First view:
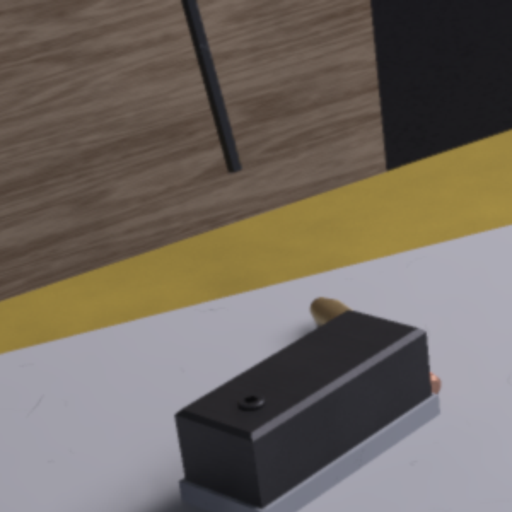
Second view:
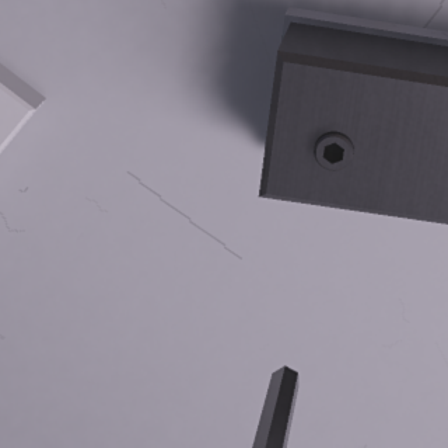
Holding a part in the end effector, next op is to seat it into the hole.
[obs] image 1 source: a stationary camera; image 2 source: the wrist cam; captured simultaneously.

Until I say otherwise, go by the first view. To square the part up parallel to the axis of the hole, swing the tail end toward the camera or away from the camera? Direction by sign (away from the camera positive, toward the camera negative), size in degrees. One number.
-9
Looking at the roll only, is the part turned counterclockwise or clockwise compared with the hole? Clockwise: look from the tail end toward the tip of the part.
counterclockwise
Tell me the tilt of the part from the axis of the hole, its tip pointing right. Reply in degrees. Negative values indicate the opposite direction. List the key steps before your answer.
Tip at (235, 171)
30 mm back along its center line: (198, 34)
If it were straight, that would be at (216, 35)
The difference has a component of 18.3 px left
At about 4.77 px/mm, that's 18.3 / 4.77 = 3.8 mm
Its tail end leans asin(3.8 / 30) = 7° that way, so its tip points right
Answer: 7
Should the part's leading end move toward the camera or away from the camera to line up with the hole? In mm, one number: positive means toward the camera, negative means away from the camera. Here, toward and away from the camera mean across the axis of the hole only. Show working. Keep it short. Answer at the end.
The first view: tip at (235, 171), hole at (250, 399)
The second view: tip at (285, 379), hole at (333, 153)
Let g be the gap along the axis, d the offset away from the first view's camera, and s the offset to the right in the first view
s ≈ 3.8 mm
In the first view it looks 49.4 mm out along the axis: 0.89 g + 0.46 d = 49.4
In the second view it looks 26.4 mm out along the axis: 0.37 g - 0.72 d + 0.59 s = 26.4
Solving: g = 57.6 mm, d = -4.0 mm
Answer: -4.0
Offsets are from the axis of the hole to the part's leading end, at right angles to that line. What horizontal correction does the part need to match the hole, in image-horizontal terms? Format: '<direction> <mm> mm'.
left 3.8 mm
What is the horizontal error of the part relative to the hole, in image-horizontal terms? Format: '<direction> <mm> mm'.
right 3.8 mm
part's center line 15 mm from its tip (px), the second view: (272, 433)
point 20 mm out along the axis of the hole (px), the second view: (322, 203)
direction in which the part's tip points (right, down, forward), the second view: [-0.06, -0.08, 0.99]
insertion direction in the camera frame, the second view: [-0.02, -0.27, 0.96]
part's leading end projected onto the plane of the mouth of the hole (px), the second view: (329, 184)
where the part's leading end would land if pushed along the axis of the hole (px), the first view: (268, 405)
